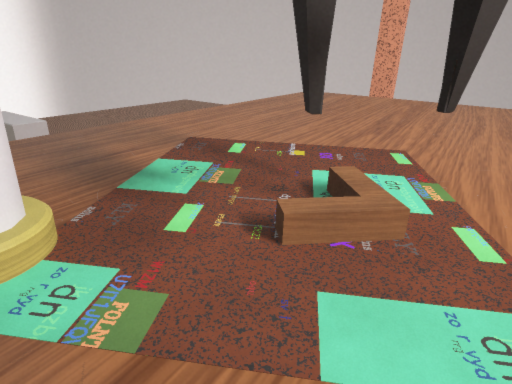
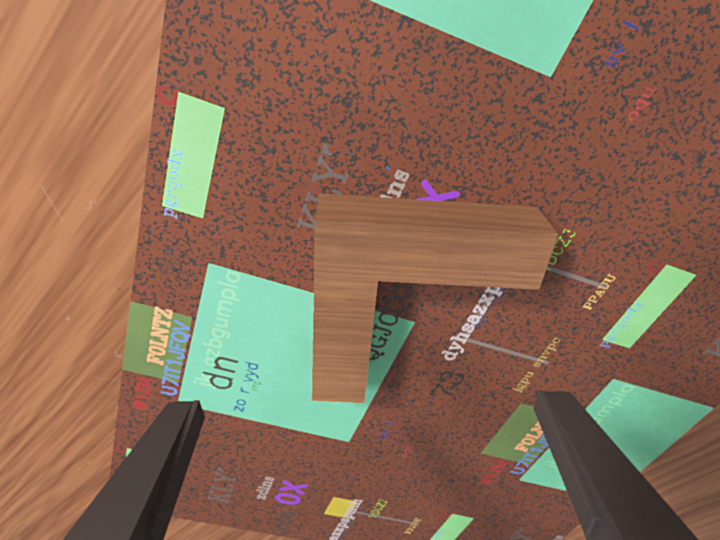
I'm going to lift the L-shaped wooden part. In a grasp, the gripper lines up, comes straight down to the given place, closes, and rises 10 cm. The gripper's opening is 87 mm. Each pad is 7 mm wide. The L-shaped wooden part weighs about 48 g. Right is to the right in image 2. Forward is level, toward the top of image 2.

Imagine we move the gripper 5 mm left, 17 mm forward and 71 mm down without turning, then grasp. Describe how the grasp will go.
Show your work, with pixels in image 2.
Open fingertips: [234, 225] and [467, 218]
Their height above the table: 10 mm
Way in: a finger hits the L-shaped wooden part at [476, 228].
Answer: A finger hits the L-shaped wooden part on the way in.
